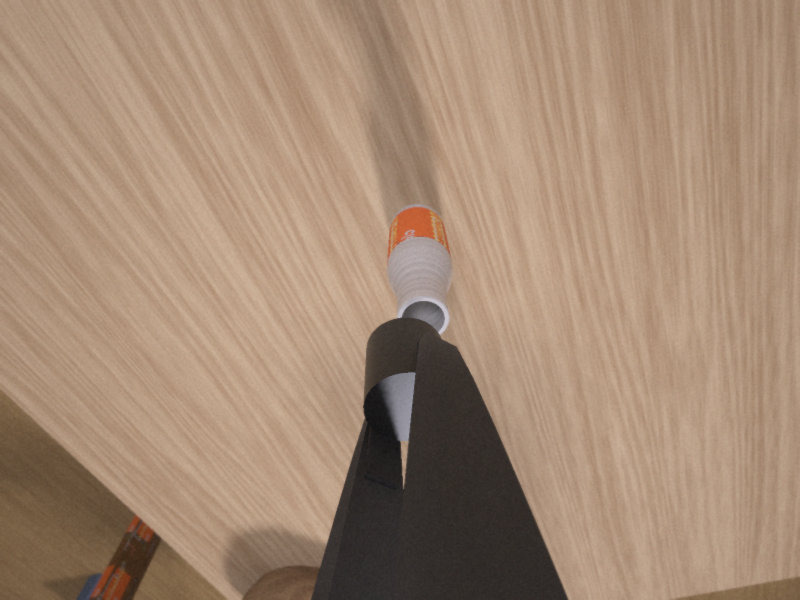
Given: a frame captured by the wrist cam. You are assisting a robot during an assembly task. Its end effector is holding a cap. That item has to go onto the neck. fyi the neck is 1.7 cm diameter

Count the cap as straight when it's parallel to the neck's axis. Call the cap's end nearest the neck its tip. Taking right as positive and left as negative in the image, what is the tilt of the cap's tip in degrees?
-2°
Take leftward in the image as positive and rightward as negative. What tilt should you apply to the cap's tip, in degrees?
-2°
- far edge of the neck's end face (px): (423, 340)
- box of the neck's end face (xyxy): [396, 296, 449, 340]
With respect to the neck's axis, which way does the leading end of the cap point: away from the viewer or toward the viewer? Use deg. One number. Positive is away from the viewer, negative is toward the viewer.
0
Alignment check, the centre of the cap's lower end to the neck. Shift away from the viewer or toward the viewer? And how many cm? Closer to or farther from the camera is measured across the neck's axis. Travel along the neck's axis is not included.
0.00 cm
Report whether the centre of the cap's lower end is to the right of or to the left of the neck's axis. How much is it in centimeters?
left, 0.59 cm
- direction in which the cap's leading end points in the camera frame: [-0.03, -0.50, 0.87]
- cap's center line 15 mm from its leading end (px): (407, 383)
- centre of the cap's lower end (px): (404, 349)
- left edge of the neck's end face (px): (396, 320)
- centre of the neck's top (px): (423, 319)
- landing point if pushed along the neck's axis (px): (404, 320)
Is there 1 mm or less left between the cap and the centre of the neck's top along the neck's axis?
no
